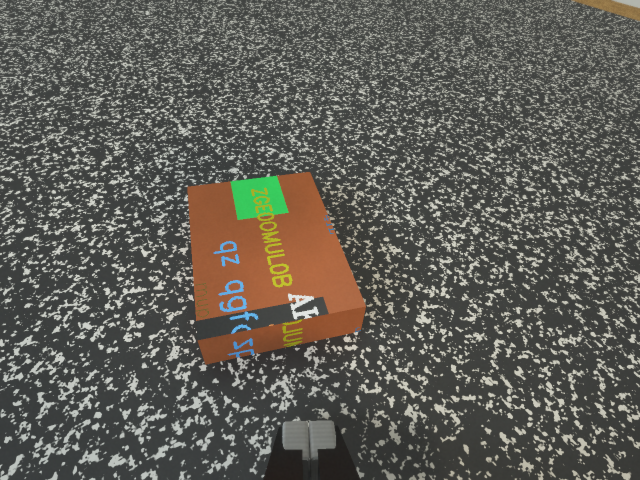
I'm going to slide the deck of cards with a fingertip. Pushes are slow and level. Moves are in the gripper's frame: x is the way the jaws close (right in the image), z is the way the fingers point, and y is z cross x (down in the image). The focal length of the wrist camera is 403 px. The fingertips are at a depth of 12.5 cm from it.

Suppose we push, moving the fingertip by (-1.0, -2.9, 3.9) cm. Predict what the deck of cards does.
It slides along with almost no turn.

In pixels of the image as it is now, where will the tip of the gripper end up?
(280, 301)

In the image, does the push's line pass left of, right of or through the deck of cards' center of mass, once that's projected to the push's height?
Through it
